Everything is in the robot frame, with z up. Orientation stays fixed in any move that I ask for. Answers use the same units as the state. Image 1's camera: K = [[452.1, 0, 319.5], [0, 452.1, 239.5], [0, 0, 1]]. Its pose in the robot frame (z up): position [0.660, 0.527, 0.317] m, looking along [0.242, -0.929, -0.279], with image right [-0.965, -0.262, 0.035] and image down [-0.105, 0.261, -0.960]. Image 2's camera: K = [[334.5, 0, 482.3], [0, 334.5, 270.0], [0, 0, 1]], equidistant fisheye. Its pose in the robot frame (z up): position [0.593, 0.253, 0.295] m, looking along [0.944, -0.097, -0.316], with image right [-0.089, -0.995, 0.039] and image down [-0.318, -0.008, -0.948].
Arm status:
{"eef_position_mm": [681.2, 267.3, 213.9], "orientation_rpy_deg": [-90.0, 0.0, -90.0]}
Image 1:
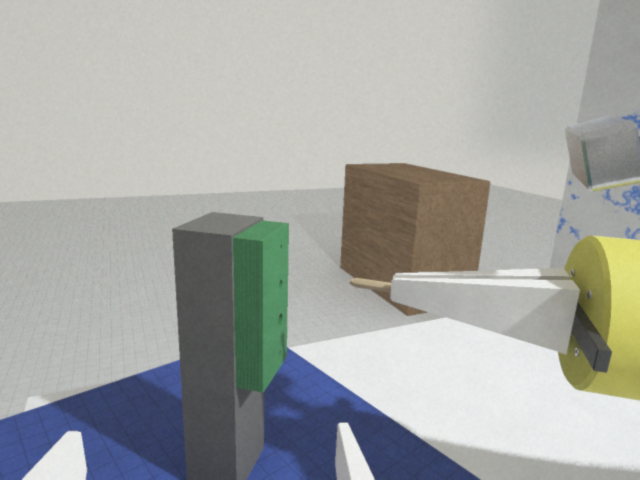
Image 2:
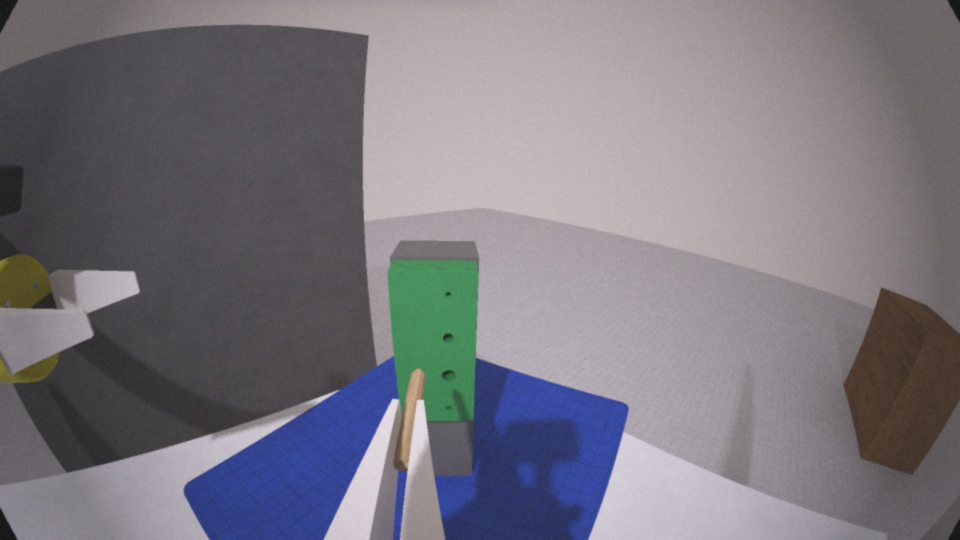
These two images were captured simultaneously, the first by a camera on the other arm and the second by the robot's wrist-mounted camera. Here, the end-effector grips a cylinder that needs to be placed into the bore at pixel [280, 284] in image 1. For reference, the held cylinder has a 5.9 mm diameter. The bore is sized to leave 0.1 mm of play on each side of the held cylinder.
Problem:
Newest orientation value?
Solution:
[-90.0, 0.0, -90.0]
